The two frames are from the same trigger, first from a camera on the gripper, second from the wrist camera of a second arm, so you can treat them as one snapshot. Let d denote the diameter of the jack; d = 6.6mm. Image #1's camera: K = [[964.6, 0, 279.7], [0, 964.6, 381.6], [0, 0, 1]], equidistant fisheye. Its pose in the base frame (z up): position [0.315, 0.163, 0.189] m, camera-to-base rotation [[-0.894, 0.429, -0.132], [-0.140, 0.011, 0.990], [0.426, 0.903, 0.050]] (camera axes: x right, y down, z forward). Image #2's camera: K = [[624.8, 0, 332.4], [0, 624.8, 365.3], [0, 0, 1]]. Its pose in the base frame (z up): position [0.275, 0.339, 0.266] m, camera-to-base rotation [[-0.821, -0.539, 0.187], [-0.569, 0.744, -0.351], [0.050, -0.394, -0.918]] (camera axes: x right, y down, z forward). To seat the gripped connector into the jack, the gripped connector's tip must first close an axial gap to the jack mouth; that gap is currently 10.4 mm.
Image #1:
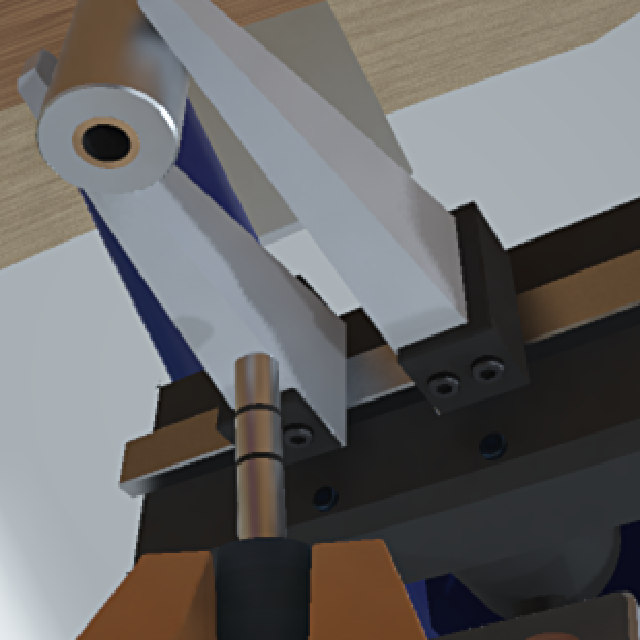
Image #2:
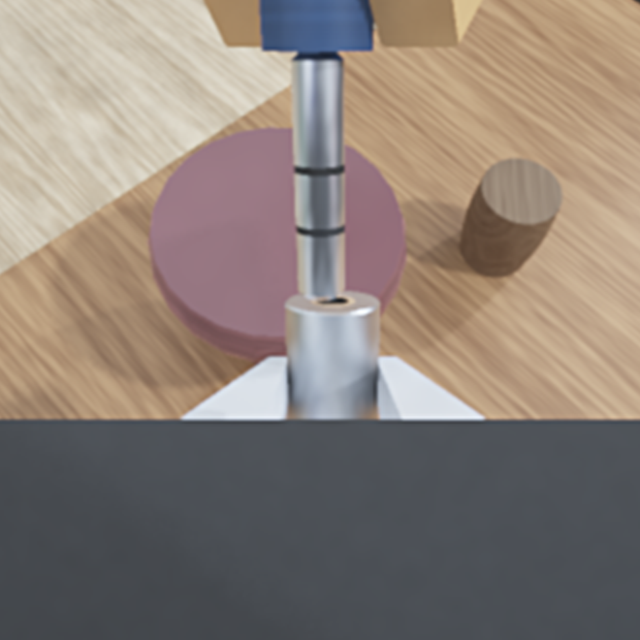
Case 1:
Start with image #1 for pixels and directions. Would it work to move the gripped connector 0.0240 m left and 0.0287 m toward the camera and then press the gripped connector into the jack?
No. Swing the gripped connector's rear end 5 deg left and 6 deg toward the camera, pivoting on its tip. Then make that move, and slide it straight in.

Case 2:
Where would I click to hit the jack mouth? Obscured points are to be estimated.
(106, 143)

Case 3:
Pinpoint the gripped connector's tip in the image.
(255, 359)

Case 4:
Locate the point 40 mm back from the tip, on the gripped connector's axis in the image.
(266, 627)

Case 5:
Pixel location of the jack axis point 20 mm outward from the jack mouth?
(81, 252)

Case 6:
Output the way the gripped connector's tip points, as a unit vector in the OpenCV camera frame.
[-0.05, -0.86, 0.50]

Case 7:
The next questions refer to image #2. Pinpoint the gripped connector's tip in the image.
(321, 294)

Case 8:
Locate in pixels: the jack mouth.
(332, 301)

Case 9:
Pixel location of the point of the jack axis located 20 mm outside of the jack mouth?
(332, 197)

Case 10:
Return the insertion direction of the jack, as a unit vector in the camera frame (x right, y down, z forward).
[0.00, 0.94, 0.35]

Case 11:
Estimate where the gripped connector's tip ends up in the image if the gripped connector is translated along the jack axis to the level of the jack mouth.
(321, 365)

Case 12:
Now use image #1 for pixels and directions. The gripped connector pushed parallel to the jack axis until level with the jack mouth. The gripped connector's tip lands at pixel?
(258, 305)

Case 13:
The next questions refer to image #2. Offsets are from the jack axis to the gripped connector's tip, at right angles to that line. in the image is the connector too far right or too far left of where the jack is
too far left

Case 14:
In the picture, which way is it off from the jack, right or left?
left
